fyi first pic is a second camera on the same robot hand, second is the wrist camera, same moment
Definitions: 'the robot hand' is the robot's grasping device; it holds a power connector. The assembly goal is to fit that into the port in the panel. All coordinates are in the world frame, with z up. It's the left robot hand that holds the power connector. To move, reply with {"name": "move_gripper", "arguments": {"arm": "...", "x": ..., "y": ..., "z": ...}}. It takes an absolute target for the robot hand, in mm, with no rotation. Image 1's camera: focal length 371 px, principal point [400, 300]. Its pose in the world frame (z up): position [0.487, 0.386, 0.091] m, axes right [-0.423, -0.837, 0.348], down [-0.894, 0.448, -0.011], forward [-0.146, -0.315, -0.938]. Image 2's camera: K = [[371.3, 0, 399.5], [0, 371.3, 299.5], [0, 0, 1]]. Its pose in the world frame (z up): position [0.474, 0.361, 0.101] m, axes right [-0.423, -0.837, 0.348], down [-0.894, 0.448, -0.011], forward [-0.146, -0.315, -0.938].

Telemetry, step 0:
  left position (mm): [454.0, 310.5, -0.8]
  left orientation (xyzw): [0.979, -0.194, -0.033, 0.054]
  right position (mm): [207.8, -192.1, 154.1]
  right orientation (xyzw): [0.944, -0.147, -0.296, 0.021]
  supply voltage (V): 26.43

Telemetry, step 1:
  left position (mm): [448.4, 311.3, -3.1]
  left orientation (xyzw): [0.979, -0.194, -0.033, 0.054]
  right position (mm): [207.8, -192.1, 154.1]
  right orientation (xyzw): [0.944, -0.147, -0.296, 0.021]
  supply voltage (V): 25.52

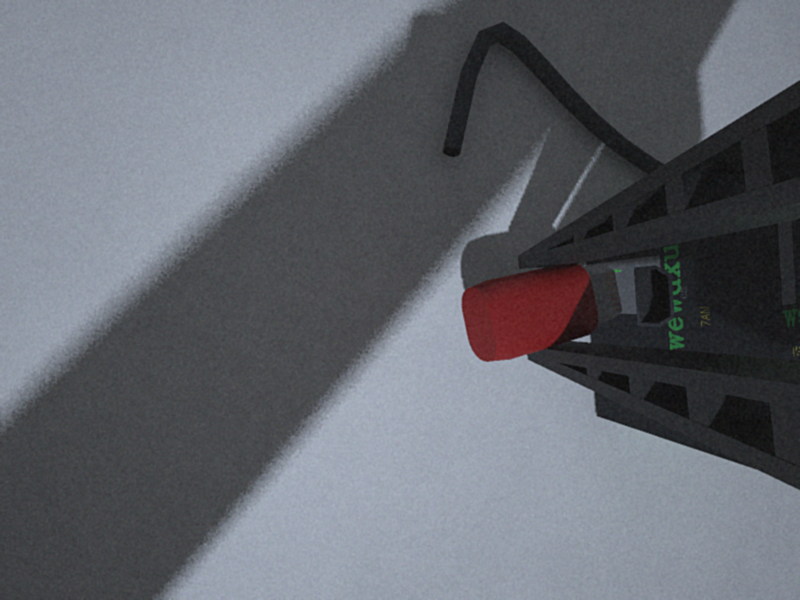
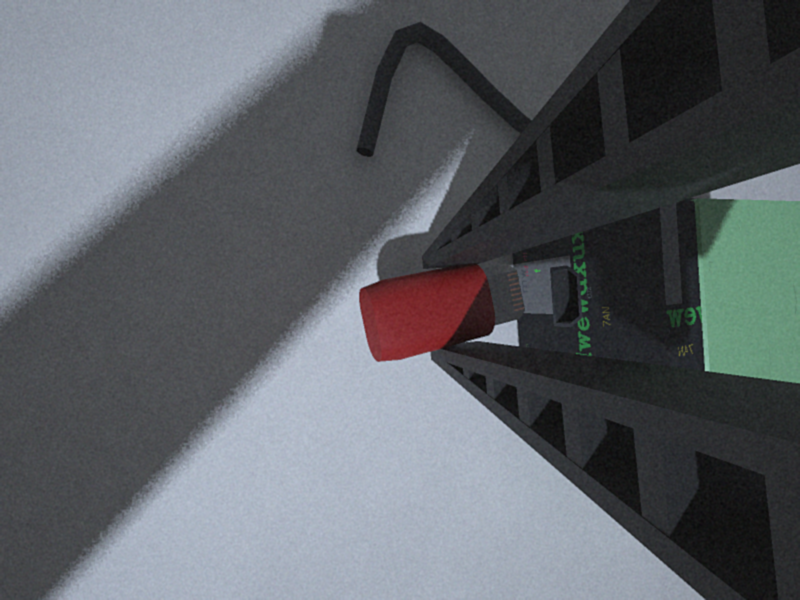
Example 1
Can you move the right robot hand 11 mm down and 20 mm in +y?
{"name": "move_gripper", "arguments": {"arm": "right", "x": 207.8, "y": -172.1, "z": 143.1}}

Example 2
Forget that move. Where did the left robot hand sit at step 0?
[454.0, 310.5, -0.8]
